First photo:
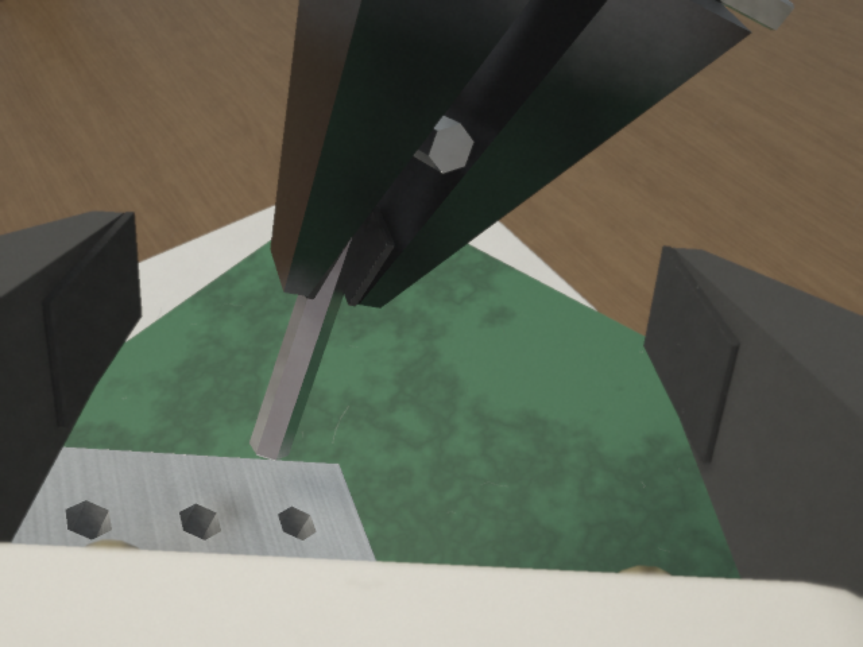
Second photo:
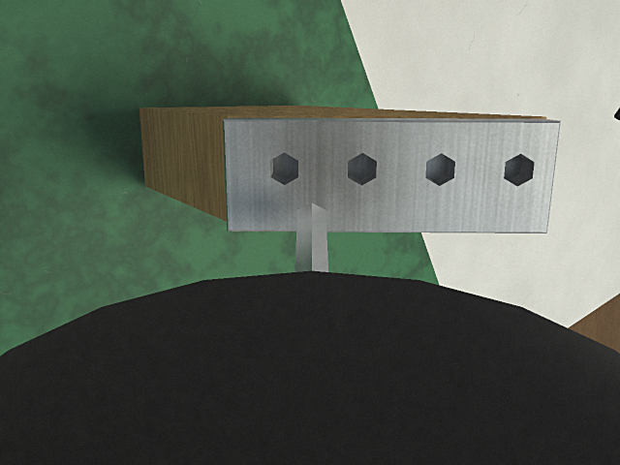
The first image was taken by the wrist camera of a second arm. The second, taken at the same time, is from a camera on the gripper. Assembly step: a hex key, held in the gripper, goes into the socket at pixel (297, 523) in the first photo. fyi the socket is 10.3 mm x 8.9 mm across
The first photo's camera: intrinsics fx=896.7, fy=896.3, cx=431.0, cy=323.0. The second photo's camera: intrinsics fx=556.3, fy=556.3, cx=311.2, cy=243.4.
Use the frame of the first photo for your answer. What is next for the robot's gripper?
Swing the hex key's back end 11° to the right and 13° nearer to the camera, pivoting on its tip. Shift the hex key 0.0148 m to the right and 0.0045 m nearer to the camera. Then guide it straight in.
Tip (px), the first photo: (268, 451)
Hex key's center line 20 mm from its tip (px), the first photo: (293, 376)
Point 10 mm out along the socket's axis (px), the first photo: (314, 496)
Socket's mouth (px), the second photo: (284, 168)
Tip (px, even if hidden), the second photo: (311, 216)
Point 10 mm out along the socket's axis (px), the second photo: (282, 173)
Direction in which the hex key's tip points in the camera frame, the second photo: [0.00, -0.53, 0.85]
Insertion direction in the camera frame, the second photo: [0.02, -0.27, 0.96]
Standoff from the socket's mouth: 0.0106 m
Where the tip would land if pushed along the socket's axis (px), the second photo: (312, 208)
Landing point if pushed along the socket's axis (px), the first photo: (251, 480)
